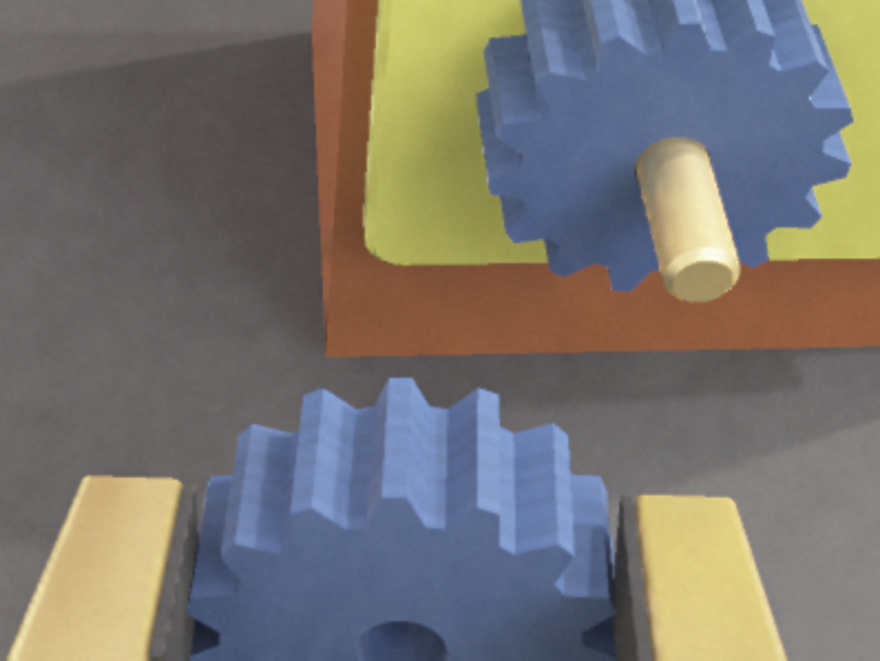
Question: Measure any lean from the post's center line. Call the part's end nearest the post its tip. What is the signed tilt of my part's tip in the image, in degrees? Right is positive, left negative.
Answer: 5°

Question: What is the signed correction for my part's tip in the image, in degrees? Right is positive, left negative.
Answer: -5°

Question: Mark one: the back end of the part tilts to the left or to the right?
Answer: left

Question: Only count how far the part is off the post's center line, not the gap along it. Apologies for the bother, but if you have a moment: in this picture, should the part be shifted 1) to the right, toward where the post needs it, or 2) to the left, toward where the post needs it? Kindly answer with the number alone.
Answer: 1

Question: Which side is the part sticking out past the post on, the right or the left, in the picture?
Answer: left

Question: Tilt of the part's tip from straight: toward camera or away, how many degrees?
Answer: Away, 6°

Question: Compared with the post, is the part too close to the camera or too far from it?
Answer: Too far
